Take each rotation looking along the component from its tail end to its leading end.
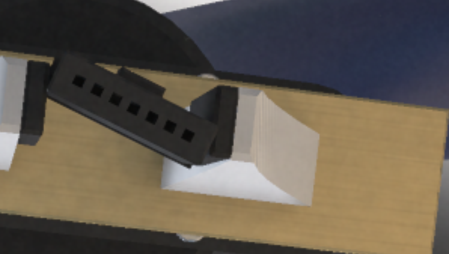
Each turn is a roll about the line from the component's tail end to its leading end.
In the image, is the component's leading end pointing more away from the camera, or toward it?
toward
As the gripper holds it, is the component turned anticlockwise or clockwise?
anticlockwise
